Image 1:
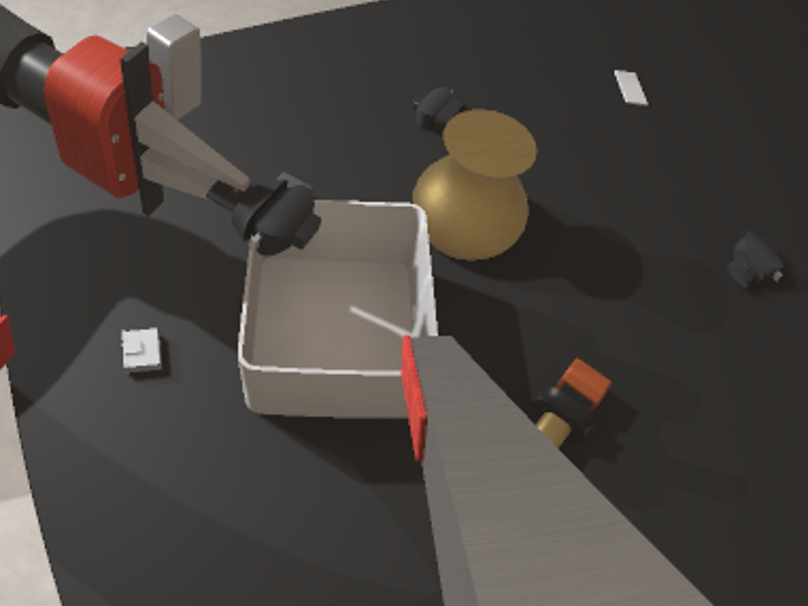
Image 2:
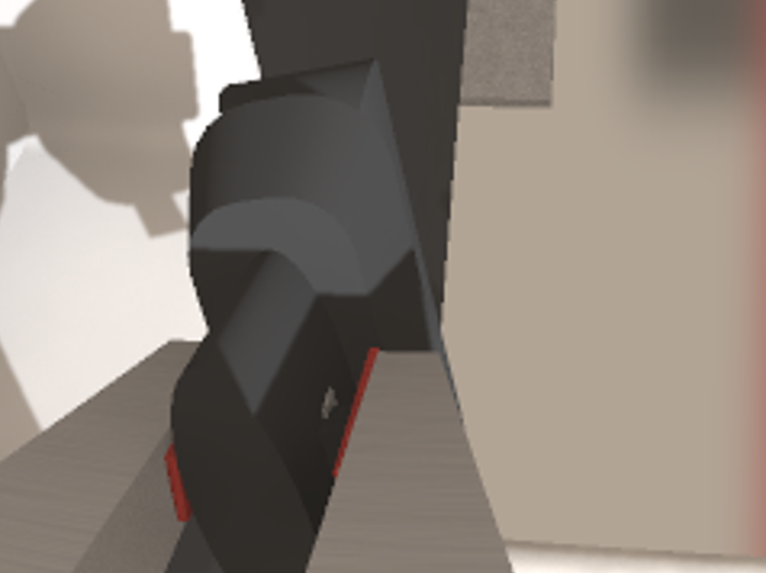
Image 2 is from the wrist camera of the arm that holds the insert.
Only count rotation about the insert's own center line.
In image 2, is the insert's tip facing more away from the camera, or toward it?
away
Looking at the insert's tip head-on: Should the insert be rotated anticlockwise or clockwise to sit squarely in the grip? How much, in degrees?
anticlockwise, 11°
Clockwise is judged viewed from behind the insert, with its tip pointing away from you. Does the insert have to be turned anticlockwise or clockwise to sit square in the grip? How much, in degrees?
clockwise, 11°
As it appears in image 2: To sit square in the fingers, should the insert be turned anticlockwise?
no
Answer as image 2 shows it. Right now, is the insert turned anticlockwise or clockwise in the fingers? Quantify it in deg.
anticlockwise, 11°
